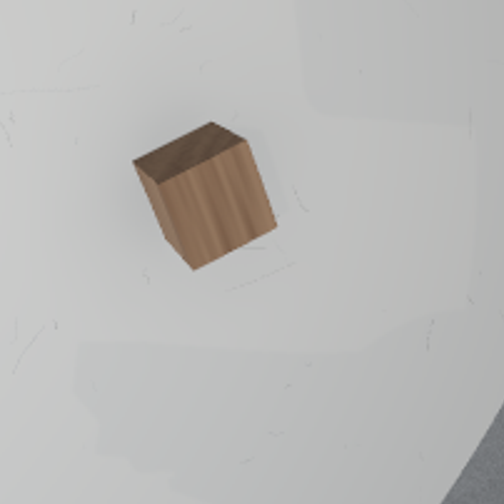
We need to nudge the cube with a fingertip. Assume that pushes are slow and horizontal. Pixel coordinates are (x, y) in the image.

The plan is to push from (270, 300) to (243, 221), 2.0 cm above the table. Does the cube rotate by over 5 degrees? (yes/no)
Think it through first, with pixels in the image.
In the image, it goes mostly up.
The center of mass is at (203, 193). Projected to the push's height, it's at (213, 200).
The push's line passes right of the center of mass.
Pushing up, right of the center of mass, turns it counterclockwise.
Answer: yes
